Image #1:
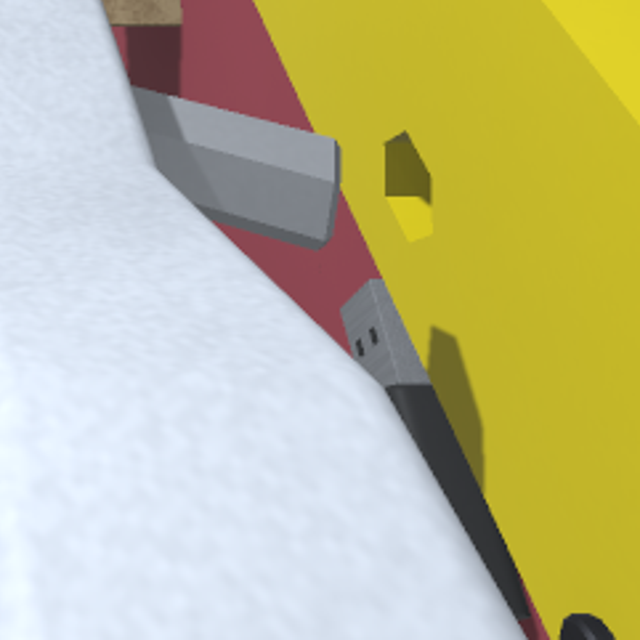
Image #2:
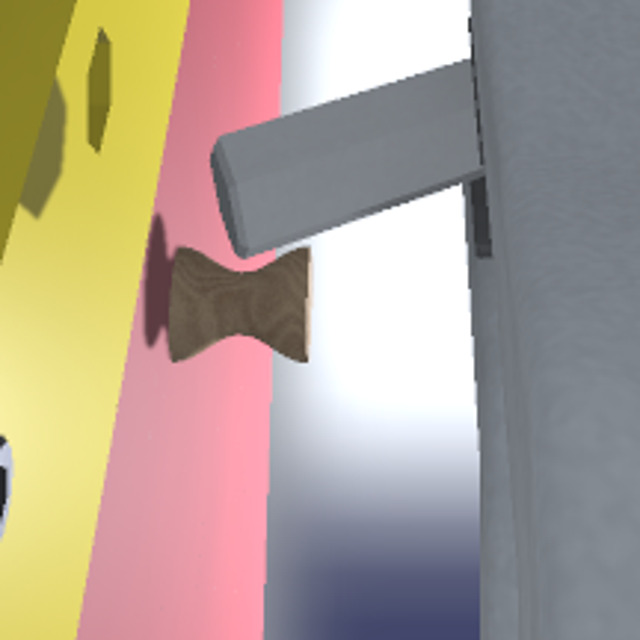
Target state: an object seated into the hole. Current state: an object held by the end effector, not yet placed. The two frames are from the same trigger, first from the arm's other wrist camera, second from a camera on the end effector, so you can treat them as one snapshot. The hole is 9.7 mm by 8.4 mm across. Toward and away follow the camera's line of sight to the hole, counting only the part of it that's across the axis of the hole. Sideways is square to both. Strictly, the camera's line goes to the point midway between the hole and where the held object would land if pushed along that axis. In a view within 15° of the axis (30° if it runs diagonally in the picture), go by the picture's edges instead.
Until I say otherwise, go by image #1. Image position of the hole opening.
[407, 186]

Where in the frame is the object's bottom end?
[333, 196]

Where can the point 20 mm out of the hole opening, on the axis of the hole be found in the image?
[181, 186]

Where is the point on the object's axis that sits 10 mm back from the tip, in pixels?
[206, 162]

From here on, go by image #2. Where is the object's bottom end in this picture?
[223, 200]

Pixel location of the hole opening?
[99, 90]

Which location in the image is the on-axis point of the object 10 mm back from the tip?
[350, 158]

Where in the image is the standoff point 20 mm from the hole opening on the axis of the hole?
[363, 90]

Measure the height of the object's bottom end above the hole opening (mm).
10

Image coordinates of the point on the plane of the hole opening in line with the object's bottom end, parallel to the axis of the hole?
[92, 200]

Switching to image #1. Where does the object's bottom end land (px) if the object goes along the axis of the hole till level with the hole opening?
[451, 196]

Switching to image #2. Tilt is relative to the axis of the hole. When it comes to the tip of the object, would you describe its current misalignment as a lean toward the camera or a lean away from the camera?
Toward

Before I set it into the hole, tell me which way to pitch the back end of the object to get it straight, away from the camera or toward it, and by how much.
Toward the camera by 14°

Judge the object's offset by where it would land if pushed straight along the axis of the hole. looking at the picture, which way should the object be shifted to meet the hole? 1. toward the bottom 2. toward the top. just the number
2

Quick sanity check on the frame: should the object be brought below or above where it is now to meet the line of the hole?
Above

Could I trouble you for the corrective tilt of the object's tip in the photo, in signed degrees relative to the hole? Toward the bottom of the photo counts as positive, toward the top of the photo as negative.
-17°

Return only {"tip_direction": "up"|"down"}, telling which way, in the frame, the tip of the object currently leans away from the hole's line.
{"tip_direction": "down"}

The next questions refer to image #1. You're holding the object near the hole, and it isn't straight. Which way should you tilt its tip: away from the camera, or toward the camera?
away

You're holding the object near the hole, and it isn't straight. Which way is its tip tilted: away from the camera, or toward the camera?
toward
